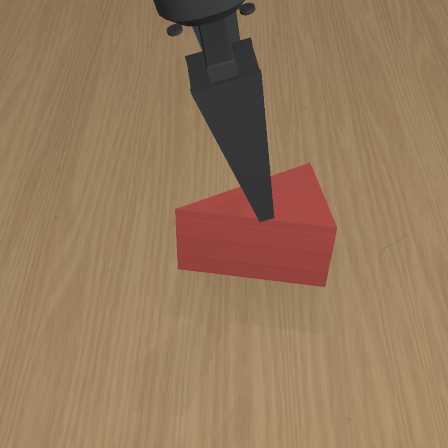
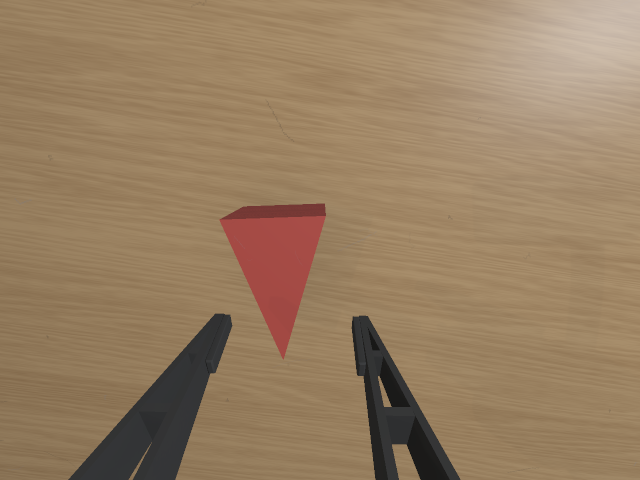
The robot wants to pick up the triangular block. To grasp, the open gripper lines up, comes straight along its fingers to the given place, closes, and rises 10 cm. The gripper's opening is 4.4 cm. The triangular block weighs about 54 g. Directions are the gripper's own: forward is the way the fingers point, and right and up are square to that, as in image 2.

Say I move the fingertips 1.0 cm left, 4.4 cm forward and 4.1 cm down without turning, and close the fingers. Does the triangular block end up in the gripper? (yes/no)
yes
